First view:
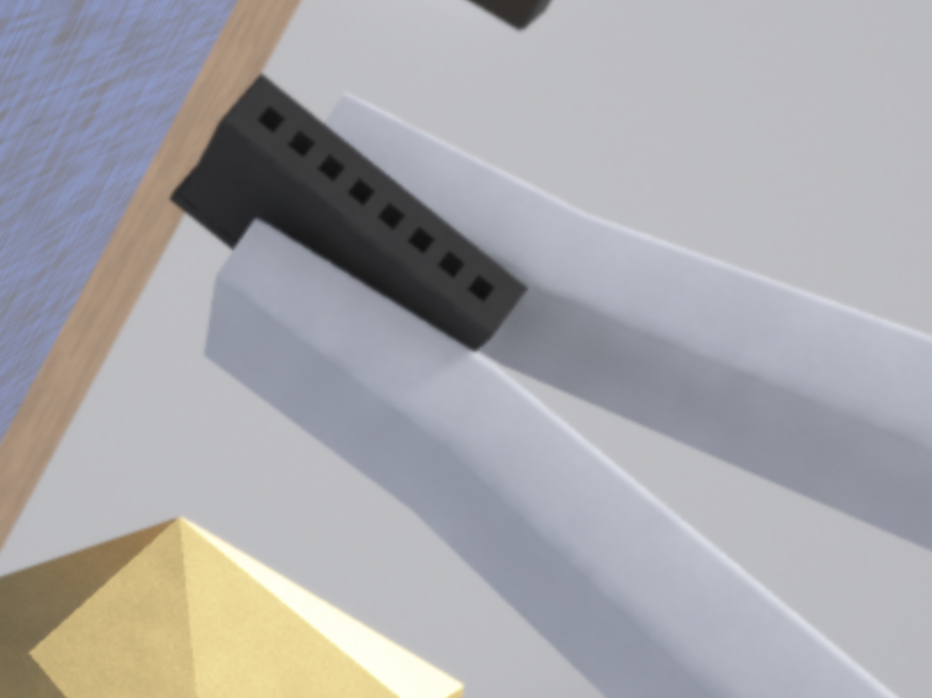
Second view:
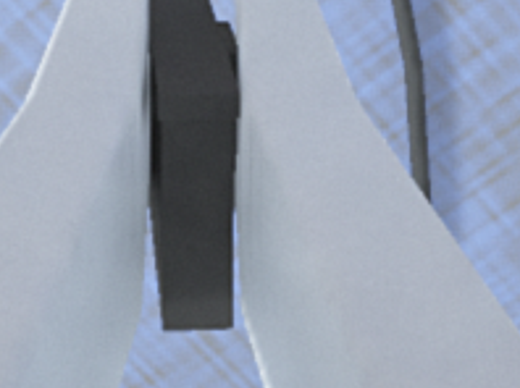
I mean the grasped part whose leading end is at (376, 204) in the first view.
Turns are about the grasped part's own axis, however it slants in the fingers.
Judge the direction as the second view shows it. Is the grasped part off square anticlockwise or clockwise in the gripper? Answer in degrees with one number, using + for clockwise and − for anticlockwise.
-4.4
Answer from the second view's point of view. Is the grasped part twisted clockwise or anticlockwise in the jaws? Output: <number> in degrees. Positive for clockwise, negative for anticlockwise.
-4.4
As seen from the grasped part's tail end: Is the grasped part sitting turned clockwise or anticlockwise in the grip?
anticlockwise
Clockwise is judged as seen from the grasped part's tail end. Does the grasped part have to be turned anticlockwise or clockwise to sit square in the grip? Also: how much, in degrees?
clockwise, 4.4°
